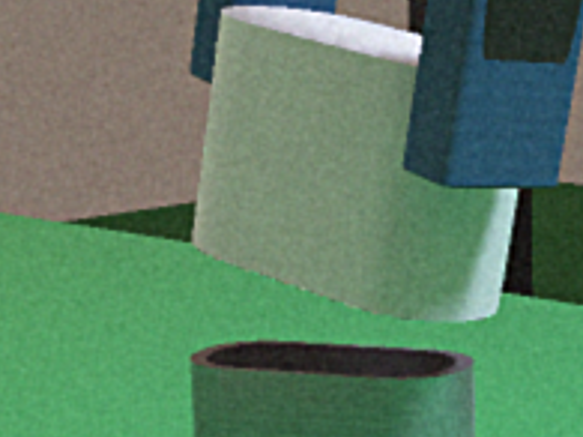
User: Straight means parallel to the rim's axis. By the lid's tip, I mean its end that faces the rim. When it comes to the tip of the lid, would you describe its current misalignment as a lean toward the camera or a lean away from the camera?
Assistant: Away
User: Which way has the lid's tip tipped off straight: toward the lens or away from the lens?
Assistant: Away from the lens, by 4°.
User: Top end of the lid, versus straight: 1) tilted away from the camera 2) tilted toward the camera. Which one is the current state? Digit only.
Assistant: 2
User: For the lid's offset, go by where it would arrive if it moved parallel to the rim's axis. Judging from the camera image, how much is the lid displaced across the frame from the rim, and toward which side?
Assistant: 2 mm toward the right
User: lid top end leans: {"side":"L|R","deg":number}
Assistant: {"side":"R","deg":10}
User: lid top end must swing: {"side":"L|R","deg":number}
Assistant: {"side":"L","deg":10}
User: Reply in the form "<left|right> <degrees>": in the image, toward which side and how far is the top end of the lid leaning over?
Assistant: right 10
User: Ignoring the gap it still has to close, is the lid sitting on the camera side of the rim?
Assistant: Yes
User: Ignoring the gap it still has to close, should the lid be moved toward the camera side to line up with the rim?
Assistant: No
